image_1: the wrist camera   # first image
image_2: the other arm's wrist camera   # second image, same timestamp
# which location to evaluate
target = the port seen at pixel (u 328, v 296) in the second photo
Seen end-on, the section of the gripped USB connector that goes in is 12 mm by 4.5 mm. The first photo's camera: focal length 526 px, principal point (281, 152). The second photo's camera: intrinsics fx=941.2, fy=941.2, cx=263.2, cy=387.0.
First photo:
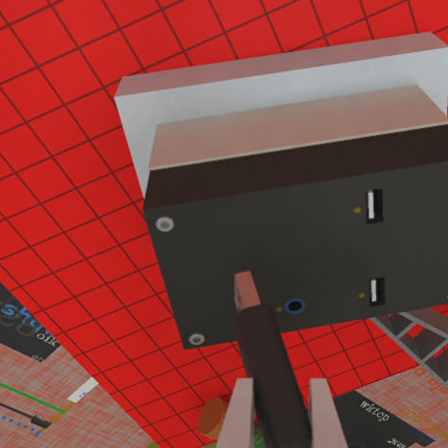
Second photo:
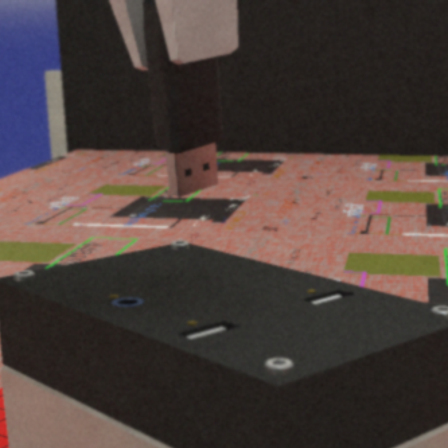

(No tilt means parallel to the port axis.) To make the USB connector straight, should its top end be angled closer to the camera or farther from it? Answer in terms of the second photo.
It should be angled farther from the camera.
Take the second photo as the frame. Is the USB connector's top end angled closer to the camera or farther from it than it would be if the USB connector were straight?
It's angled closer to the camera.
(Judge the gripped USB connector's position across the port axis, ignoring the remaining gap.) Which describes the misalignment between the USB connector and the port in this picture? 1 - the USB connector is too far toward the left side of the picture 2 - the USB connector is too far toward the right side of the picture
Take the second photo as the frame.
1
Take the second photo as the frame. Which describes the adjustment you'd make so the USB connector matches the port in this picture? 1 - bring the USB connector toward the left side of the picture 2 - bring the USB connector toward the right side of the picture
2
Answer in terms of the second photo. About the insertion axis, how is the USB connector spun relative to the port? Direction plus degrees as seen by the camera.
CW 7°
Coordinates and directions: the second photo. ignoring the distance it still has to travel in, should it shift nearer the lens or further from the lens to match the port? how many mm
nearer the lens, 28.5 mm
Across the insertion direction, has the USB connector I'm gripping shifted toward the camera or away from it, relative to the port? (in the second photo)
It has shifted away from the camera.
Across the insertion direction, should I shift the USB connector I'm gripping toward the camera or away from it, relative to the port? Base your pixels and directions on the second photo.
I should shift it toward the camera.
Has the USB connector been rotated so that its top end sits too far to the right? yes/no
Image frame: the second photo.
no
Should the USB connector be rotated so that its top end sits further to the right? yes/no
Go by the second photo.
yes
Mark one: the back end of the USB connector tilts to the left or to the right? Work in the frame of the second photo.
left
